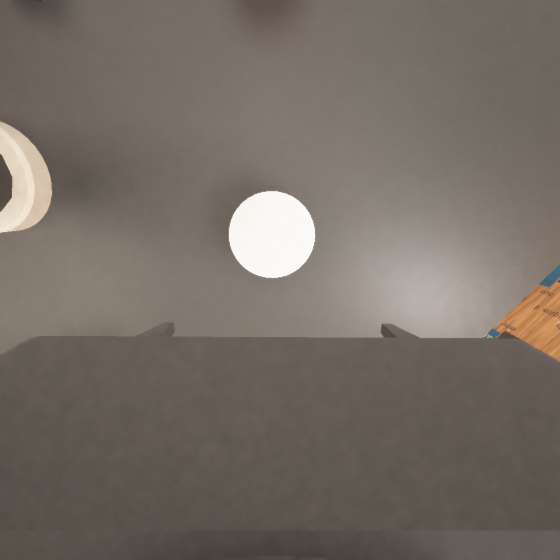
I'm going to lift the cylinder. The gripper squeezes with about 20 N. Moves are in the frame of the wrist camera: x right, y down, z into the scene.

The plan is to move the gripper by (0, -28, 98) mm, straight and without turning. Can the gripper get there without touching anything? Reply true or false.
true

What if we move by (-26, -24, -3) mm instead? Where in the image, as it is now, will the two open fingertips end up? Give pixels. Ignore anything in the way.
(118, 279) and (331, 280)

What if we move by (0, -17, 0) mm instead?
(174, 292) and (381, 293)

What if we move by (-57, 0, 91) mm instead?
(149, 308) and (273, 308)

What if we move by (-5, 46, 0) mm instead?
(164, 417) and (371, 418)

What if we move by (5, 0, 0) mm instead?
(184, 326) and (391, 327)

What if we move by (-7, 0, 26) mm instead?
(180, 319) and (354, 320)

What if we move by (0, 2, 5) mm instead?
(178, 328) and (377, 329)

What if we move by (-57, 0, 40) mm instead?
(111, 316) and (272, 317)
